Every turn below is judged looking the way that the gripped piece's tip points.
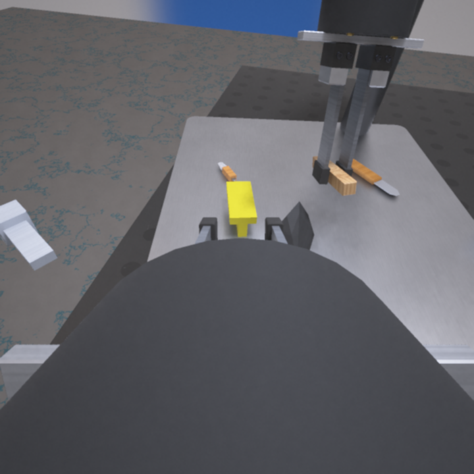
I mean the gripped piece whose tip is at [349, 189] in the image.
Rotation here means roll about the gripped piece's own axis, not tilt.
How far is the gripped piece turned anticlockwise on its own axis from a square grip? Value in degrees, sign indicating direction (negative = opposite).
-8

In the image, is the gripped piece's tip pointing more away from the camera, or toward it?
Toward
